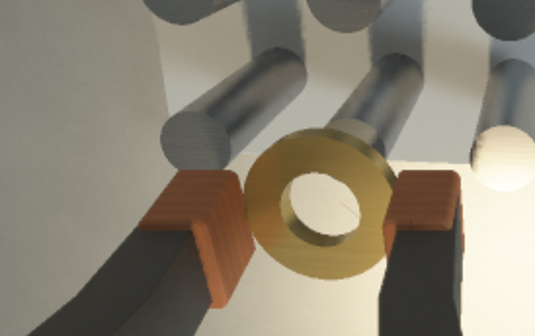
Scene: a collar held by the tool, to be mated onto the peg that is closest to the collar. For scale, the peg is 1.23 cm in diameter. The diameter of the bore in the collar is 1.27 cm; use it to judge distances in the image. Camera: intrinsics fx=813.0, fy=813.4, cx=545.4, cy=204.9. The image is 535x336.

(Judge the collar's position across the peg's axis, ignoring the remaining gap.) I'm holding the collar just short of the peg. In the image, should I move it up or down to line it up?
up

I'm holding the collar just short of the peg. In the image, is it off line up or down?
down

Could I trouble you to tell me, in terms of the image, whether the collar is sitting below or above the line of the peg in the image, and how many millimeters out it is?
Below, 3.7 mm

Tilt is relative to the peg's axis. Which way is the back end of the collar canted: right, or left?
It's canted left.

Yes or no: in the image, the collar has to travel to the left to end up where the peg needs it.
No

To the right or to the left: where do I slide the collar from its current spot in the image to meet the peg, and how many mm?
To the right, 1.2 mm
